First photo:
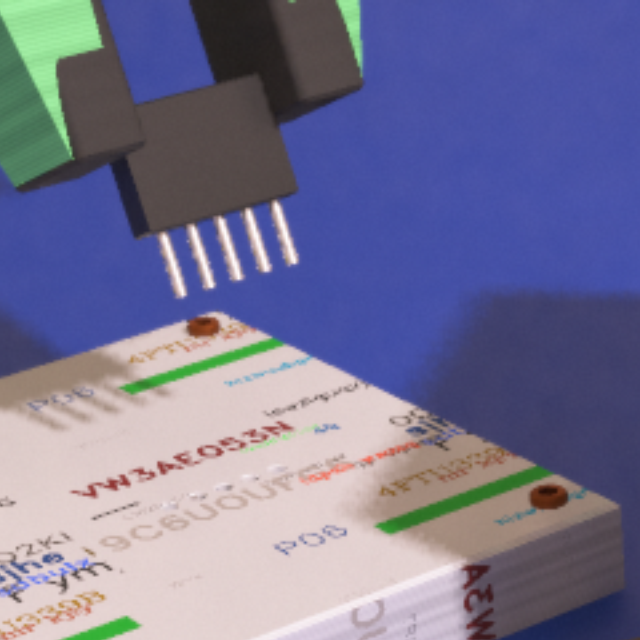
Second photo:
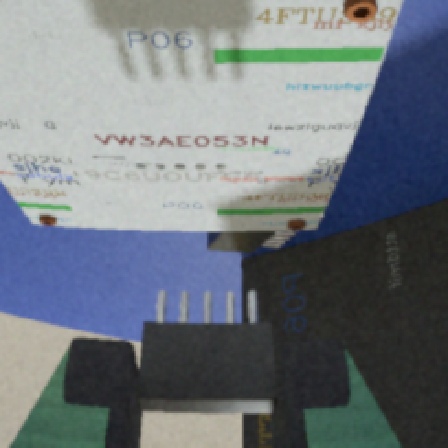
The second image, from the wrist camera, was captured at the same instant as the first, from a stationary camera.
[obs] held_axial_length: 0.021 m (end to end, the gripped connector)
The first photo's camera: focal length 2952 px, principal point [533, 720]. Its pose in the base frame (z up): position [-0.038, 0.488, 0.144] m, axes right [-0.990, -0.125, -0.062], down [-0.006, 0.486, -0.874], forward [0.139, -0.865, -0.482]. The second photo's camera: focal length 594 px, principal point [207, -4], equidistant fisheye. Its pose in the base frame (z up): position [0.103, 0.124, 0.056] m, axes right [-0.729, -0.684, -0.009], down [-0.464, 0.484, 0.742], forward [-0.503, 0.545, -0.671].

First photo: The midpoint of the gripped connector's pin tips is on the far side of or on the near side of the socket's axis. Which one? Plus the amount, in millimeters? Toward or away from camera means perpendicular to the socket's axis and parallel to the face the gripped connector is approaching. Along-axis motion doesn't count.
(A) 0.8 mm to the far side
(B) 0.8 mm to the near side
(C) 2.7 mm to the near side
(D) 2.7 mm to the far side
D

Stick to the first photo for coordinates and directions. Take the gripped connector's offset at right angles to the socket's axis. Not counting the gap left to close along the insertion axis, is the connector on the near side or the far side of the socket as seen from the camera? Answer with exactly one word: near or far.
far

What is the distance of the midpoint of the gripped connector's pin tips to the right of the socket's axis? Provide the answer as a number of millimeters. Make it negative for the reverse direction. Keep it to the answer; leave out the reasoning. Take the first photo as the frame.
4.2

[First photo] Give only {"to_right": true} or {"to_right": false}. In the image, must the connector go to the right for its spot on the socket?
{"to_right": false}

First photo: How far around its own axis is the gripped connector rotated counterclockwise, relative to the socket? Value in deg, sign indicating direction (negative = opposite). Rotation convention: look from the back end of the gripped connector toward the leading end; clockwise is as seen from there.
-1.1

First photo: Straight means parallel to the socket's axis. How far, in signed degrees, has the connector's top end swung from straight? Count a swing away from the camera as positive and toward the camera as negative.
+21.5°

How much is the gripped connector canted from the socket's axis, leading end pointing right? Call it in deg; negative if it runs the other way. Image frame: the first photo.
11.0

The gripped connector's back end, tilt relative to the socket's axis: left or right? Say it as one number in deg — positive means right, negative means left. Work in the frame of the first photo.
-11.0
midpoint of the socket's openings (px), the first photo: [223, 487]
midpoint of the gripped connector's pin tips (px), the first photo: [238, 280]
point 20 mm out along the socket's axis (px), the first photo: [202, 317]
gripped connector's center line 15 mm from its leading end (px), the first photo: [195, 145]
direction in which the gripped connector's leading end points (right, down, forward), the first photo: [0.29, 0.94, 0.14]
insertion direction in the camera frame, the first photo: [0.06, 0.87, 0.48]
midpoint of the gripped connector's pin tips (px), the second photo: [207, 293]
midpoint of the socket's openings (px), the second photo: [179, 167]
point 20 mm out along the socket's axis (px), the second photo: [176, 277]
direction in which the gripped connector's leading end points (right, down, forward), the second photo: [0.01, -0.40, 0.91]
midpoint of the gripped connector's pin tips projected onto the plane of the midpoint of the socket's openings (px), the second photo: [208, 166]
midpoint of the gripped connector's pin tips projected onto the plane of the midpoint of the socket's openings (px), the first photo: [260, 473]
